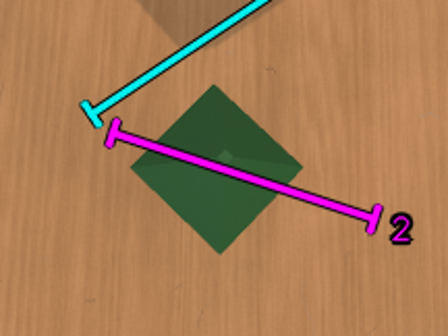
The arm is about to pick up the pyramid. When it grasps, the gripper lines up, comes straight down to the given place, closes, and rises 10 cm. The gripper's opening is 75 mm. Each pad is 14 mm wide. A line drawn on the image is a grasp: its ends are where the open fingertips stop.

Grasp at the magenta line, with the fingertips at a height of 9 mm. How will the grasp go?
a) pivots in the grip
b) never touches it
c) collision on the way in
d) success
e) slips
e
